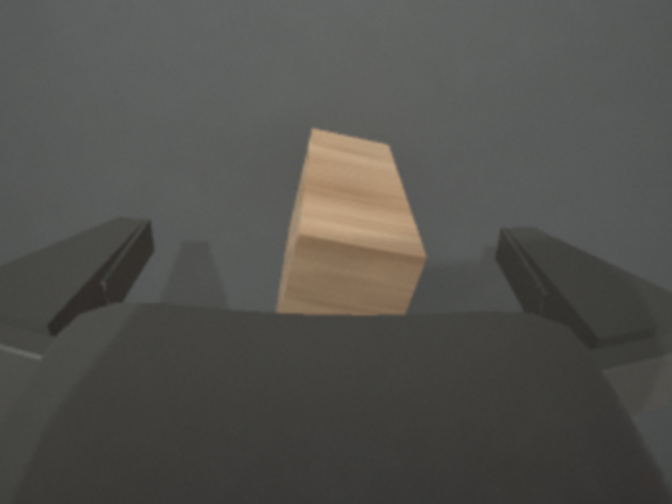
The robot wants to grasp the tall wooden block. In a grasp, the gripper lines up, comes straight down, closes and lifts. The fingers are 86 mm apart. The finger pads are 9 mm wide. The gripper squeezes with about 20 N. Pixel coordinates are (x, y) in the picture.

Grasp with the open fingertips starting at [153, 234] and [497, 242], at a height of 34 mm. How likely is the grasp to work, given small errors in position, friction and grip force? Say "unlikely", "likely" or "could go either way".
likely
